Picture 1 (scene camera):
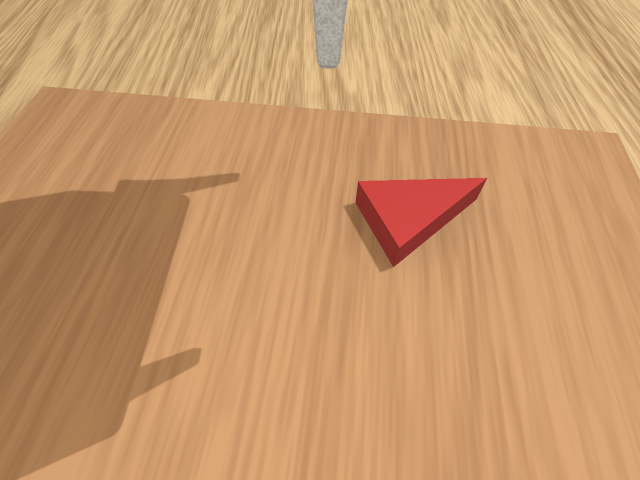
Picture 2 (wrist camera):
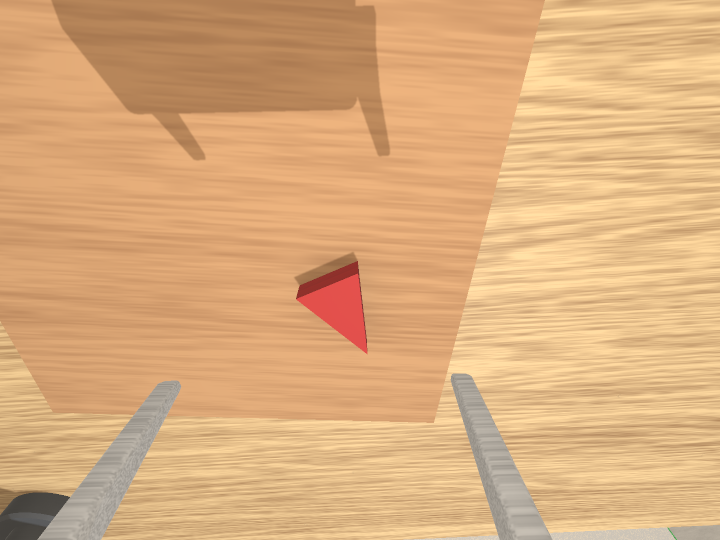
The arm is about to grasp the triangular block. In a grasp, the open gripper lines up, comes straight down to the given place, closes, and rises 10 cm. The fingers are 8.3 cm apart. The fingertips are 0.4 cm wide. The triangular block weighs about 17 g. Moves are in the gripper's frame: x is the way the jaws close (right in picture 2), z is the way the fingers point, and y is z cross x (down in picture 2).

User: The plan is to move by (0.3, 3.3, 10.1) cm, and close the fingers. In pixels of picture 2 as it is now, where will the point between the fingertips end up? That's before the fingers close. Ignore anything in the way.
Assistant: (341, 293)

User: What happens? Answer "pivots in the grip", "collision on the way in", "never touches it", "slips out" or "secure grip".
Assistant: secure grip

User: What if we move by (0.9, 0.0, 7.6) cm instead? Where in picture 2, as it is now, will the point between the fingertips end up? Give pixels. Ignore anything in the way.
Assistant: (348, 264)
